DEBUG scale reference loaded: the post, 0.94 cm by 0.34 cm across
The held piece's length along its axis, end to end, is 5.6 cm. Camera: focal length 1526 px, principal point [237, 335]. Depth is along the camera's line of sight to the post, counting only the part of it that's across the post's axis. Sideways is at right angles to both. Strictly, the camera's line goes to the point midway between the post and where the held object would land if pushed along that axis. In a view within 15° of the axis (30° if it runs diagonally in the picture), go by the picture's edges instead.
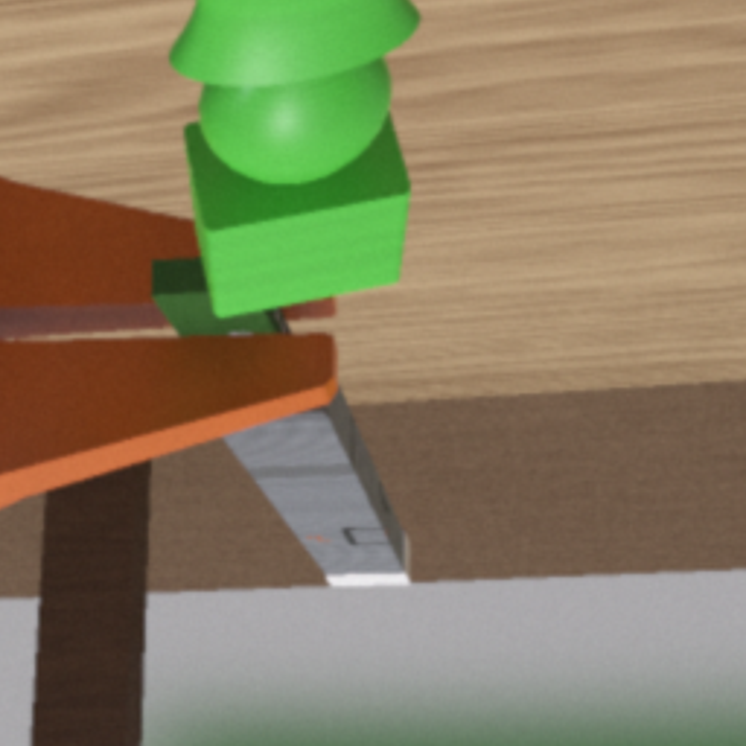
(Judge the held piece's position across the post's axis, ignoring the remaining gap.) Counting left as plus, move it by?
8.1 mm
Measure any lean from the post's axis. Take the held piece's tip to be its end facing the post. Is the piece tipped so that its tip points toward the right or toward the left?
Its tip points toward the left.
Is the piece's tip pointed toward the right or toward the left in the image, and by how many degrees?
Toward the left, 10°
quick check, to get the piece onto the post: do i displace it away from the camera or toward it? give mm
away from the camera, 5.3 mm
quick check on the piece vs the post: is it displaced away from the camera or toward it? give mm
toward the camera, 5.3 mm
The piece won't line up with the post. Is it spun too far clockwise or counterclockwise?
It's spun 12° too far counterclockwise.
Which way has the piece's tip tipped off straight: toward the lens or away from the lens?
Toward the lens, by 2°.
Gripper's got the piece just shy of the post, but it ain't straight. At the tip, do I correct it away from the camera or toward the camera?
Away
